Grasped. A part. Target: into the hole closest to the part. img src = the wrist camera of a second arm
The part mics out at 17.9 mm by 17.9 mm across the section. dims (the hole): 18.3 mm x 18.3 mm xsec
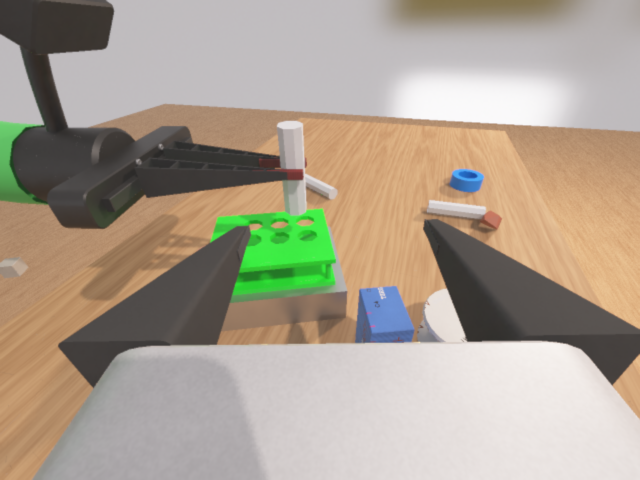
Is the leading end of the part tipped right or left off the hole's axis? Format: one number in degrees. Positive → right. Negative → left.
0

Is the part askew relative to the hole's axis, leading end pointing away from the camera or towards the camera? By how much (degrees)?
3 degrees away

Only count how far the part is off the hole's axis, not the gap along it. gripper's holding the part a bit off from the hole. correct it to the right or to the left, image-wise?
to the right

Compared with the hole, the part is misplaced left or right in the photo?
Left

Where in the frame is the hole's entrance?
(307,235)

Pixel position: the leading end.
(295,209)

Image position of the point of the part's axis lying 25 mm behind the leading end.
(294,184)

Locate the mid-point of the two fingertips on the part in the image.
(304,168)

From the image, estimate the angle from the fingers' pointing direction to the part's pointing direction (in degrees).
91

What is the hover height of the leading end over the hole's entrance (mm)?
29

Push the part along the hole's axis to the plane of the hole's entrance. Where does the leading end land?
(298,236)
